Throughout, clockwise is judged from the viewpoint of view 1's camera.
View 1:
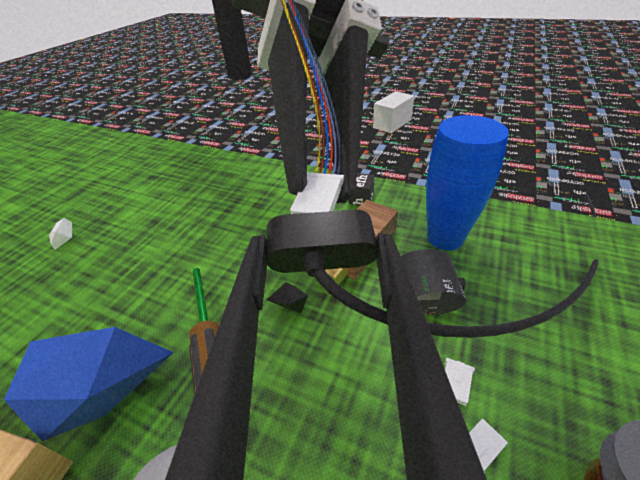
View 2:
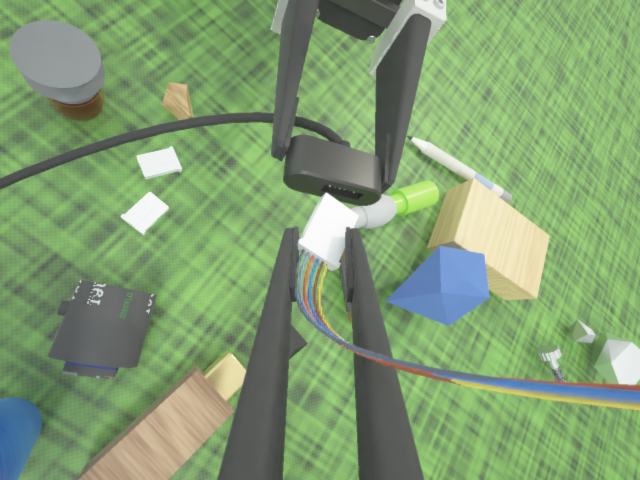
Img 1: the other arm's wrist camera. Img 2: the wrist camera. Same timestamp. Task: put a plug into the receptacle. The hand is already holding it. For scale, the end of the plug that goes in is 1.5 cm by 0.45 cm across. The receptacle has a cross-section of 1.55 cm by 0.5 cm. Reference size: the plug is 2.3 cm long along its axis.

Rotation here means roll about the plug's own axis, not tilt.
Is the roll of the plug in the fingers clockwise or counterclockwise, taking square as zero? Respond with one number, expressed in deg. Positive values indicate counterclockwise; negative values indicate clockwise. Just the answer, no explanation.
29
